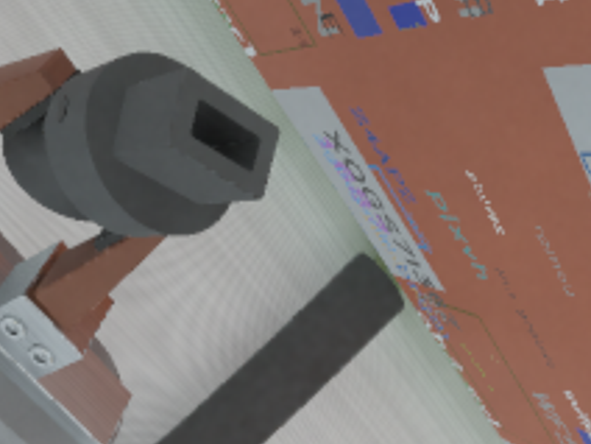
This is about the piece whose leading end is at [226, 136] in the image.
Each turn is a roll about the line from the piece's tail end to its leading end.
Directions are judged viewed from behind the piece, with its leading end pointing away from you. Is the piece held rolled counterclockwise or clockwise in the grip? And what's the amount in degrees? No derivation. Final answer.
30° clockwise
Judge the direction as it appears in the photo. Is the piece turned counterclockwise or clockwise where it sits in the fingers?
Counterclockwise
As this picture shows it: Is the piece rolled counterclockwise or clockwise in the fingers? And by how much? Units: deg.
30° counterclockwise
